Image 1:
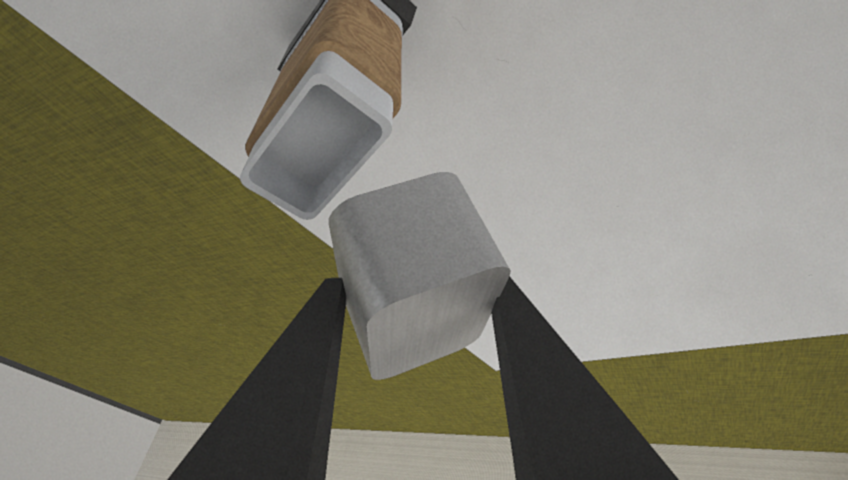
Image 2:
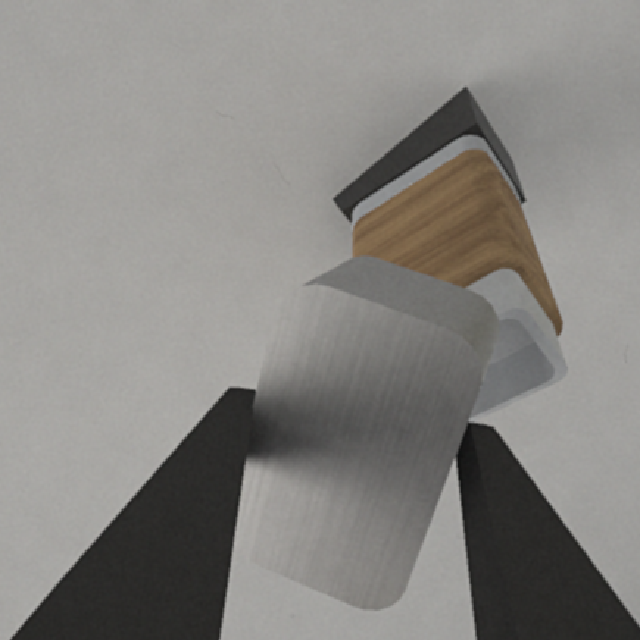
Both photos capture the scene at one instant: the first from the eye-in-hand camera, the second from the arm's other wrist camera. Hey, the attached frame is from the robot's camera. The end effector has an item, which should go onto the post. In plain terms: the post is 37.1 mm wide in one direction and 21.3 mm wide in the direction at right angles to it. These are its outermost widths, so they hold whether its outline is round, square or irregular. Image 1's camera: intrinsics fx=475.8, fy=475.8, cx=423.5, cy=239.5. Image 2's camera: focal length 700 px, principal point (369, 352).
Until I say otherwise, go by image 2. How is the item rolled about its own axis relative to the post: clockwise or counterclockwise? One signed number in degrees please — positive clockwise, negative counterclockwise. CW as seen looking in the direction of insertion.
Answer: -41.2
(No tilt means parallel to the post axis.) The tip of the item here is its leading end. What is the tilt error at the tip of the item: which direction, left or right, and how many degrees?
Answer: Right, 13.0°
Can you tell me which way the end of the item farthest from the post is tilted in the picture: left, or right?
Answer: Left
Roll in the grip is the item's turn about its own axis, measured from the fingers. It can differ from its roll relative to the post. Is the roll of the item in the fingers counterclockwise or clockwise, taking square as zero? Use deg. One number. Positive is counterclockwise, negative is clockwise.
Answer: -3.7
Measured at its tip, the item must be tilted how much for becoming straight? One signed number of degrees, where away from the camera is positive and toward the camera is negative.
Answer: -24.7°
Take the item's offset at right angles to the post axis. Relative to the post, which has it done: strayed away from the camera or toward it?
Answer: toward
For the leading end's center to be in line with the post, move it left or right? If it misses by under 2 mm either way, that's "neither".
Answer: Right
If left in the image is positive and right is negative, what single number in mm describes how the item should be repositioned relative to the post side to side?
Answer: -14.0 mm
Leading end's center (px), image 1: (394, 243)
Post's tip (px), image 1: (313, 154)
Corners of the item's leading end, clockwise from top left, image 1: (324, 203), (462, 163), (441, 268), (343, 302)
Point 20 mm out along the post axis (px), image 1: (299, 205)
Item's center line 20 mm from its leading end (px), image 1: (429, 322)
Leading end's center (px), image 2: (384, 399)
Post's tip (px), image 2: (462, 383)
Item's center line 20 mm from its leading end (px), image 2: (347, 451)
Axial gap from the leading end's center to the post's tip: 19.8 mm
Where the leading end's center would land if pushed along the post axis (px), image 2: (381, 323)
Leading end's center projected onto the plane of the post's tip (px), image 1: (395, 191)
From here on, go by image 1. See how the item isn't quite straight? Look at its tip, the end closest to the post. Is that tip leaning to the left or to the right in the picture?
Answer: Left
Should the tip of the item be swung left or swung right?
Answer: It should be swung right.
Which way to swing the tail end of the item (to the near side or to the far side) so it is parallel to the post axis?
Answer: Near side
